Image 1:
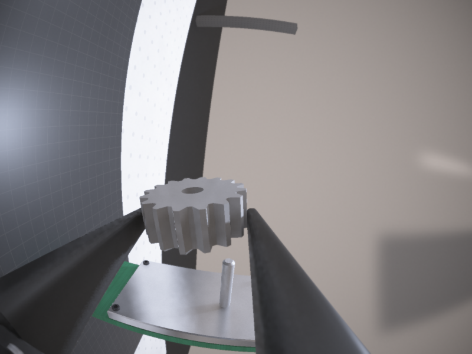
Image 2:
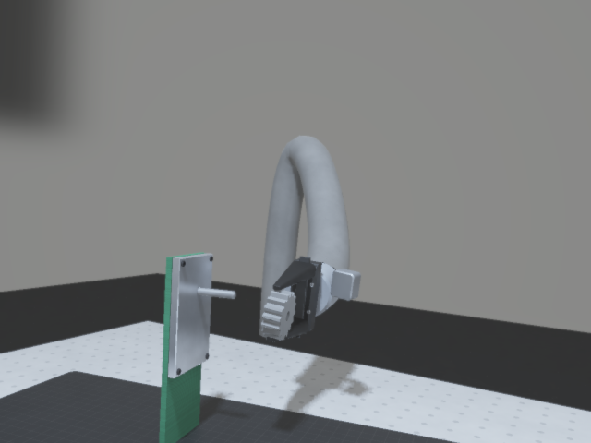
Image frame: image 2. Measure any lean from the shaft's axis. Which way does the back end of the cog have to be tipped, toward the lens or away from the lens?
Toward the lens

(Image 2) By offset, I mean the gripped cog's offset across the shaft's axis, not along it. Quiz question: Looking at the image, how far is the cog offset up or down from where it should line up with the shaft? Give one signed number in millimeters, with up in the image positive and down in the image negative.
-13.2 mm

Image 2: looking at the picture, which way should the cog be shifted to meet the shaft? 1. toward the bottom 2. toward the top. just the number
2

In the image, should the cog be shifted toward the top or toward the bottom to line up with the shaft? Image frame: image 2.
Toward the top

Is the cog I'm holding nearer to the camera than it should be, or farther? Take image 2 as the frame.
It's farther than it should be.

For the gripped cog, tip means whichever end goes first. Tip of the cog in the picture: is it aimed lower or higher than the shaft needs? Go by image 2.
higher
